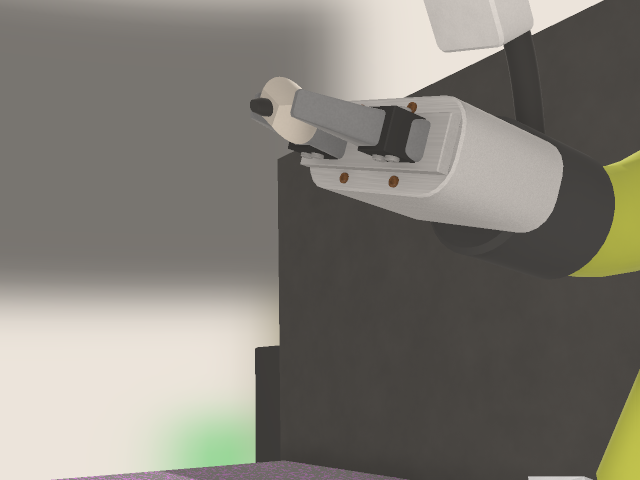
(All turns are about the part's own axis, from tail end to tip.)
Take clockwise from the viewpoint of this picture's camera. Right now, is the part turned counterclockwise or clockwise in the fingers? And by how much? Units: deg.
Clockwise, 29.0°

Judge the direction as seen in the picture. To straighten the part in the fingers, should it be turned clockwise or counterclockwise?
Counterclockwise

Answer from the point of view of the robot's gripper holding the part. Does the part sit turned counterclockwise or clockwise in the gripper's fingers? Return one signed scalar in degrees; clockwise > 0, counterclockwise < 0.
-29.0

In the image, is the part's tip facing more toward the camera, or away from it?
Toward
